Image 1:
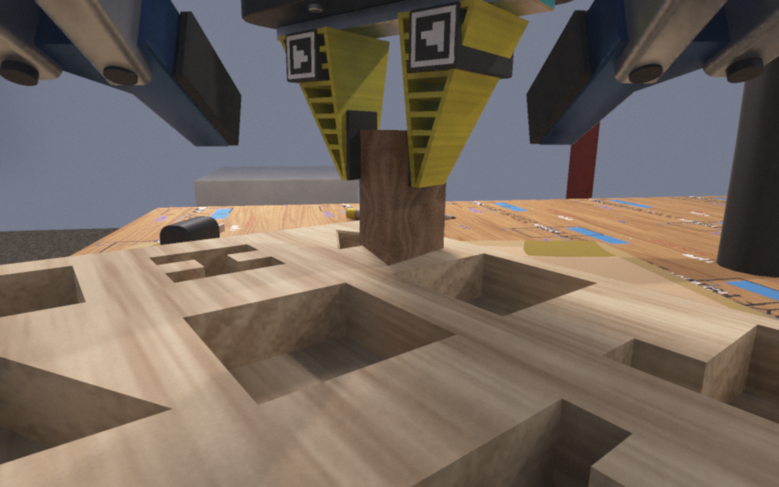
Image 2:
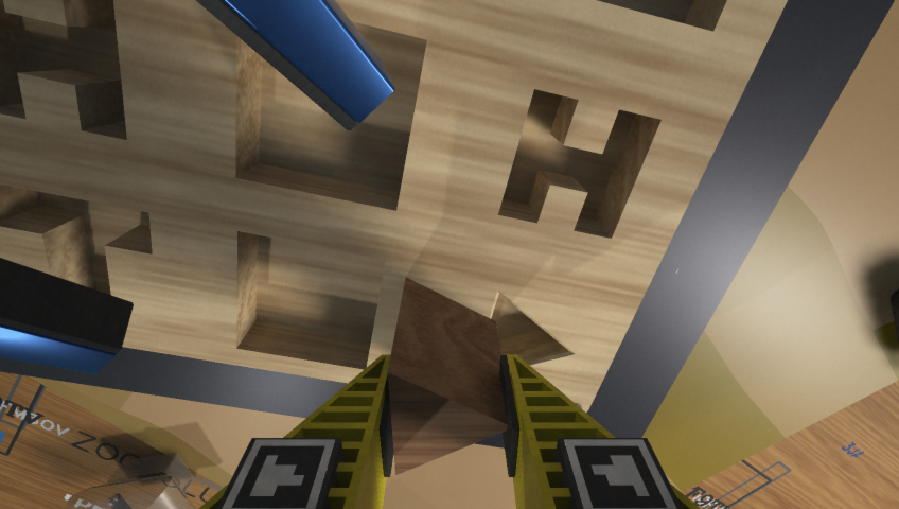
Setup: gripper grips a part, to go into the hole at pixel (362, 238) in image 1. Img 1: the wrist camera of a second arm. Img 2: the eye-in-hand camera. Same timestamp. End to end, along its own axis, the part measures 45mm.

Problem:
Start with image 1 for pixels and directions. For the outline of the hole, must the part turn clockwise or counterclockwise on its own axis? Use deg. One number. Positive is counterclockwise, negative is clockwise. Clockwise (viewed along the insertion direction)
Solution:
-13
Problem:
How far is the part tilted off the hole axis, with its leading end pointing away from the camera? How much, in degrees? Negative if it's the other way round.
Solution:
0
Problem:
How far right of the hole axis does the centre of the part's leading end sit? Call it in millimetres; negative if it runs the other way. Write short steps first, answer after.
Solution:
Leading end at (397, 251), hole at (362, 238)
Gap along the axis ≈ 0.3 mm
Pushed straight in, it lands at (397, 252)
Its miss has a component of 34.3 px right
Scale that way ≈ 2.44 px/mm
Offset = 34.3 / 2.44 = 14.1 mm
Final answer: 14.1
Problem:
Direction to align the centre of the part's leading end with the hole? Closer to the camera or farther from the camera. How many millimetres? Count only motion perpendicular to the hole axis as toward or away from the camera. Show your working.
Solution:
Image 1: leading end at (397, 251), hole at (362, 238)
Image 2: leading end at (437, 321), hole at (514, 343)
Let g be the gap along the axis, d the offset away from image 1's camera, and s the offset to the right in image 1
s ≈ 14.0 mm
In image 1 it looks -5.2 mm out along the axis: 0.98 g + 0.22 d - 0.01 s = -5.2
In image 2 it looks -12.1 mm out along the axis: 0.62 g + 0.7 d + 0.35 s = -12.1
Solving: g = 0.4 mm, d = -24.6 mm
Final answer: farther, 24.6 mm
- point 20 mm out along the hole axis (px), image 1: (362, 192)
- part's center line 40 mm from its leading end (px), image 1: (398, 145)
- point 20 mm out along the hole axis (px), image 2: (523, 383)
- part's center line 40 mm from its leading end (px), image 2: (433, 411)
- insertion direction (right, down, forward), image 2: [-0.01, -0.44, 0.90]
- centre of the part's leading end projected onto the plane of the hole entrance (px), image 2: (437, 321)
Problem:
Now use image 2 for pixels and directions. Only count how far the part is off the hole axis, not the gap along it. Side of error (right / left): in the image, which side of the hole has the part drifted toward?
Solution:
Left
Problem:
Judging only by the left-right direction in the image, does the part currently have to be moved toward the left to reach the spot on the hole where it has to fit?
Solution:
No
